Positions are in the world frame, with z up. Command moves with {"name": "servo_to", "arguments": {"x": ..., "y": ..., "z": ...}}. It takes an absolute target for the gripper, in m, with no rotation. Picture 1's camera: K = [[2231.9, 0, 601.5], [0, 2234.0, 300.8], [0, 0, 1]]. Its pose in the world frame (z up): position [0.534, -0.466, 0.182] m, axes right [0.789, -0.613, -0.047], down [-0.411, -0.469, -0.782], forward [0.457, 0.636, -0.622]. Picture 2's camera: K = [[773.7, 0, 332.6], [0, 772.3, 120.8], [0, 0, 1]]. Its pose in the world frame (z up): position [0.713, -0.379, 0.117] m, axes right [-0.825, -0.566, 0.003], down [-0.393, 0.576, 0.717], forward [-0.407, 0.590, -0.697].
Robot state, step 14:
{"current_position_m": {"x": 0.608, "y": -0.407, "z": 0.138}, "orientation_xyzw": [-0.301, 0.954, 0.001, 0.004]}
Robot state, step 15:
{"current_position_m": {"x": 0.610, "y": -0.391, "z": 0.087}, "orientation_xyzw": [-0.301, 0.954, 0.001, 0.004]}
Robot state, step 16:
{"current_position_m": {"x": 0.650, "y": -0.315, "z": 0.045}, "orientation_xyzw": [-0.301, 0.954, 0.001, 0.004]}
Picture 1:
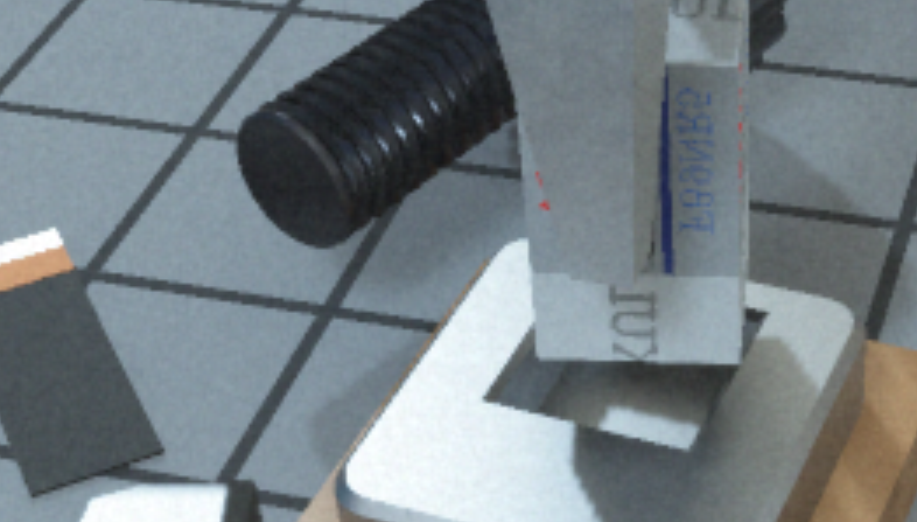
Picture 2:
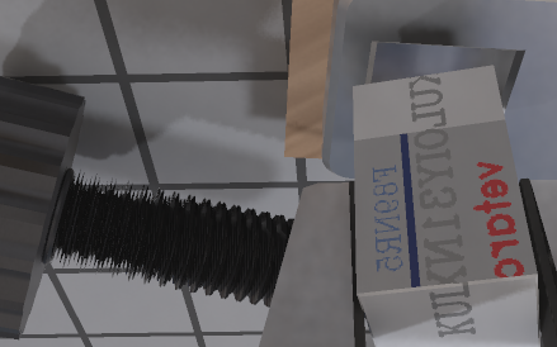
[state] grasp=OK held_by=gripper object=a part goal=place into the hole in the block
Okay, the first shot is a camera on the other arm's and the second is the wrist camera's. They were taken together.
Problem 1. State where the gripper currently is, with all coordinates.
{"x": 0.650, "y": -0.315, "z": 0.045}
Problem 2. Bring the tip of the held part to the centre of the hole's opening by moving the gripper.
{"name": "servo_to", "arguments": {"x": 0.648, "y": -0.314, "z": 0.038}}
